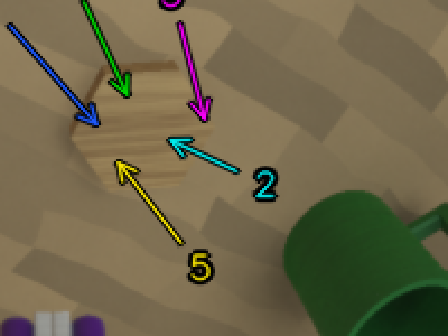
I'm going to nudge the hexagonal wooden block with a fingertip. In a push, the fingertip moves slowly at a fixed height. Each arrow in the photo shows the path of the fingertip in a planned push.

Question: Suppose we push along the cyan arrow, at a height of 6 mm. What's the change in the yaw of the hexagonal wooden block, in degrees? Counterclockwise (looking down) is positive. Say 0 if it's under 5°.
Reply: 0
